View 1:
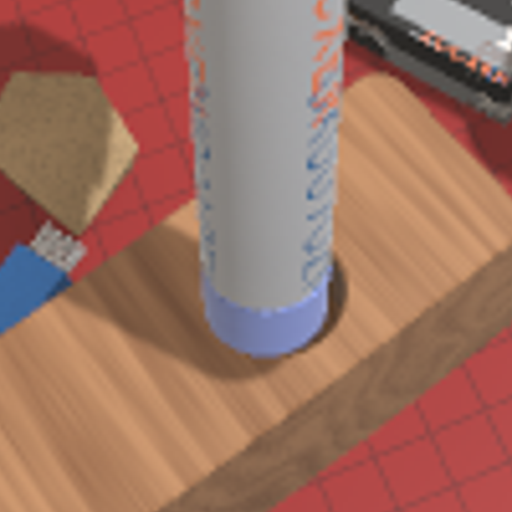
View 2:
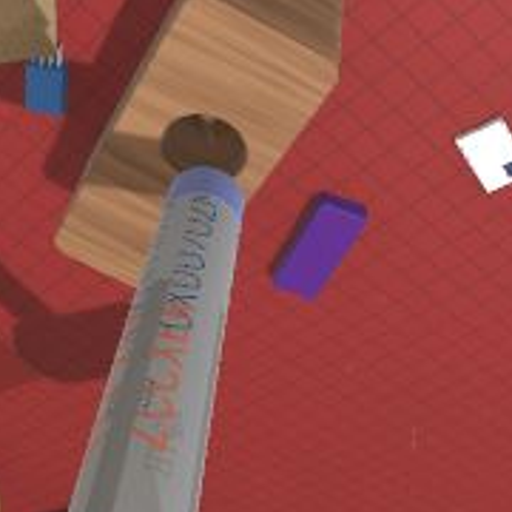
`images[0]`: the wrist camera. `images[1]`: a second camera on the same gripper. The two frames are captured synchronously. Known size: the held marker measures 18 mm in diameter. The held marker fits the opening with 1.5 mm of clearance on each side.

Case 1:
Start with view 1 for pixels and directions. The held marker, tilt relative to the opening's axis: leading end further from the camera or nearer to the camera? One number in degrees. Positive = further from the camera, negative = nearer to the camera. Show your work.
If it were straight, the held marker would be seen about 23° from end-on
It's seen about 30° from end-on
Its tail end leans 30 - 23 = 7° further from the camera, so its leading end points nearer to the camera
Answer: -7
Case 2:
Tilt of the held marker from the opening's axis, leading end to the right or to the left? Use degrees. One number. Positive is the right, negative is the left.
-10
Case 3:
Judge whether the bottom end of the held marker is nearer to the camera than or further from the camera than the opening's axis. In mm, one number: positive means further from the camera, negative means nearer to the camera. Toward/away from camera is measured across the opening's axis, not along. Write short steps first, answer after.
View 1: leading end at (265, 305), opening at (276, 291)
View 2: leading end at (206, 198), opening at (203, 151)
Let g be the gap along the axis, d the offset away from view 1's camera, and s the offset to the right in view 1
s ≈ -2.3 mm
In view 1 it looks -1.4 mm out along the axis: 0.39 g + 0.92 d + 0.01 s = -1.4
In view 2 it looks 10.5 mm out along the axis: 0.63 g - 0.42 d - 0.65 s = 10.5
Solving: g = 10.4 mm, d = -5.9 mm
Answer: -5.9
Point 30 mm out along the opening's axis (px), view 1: (249, 210)
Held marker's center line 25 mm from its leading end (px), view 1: (265, 210)
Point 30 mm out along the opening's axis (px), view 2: (179, 236)
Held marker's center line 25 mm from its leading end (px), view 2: (192, 257)
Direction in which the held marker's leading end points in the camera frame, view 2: [0.00, -0.34, 0.94]
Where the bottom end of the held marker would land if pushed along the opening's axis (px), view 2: (213, 171)
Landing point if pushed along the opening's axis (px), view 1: (274, 330)
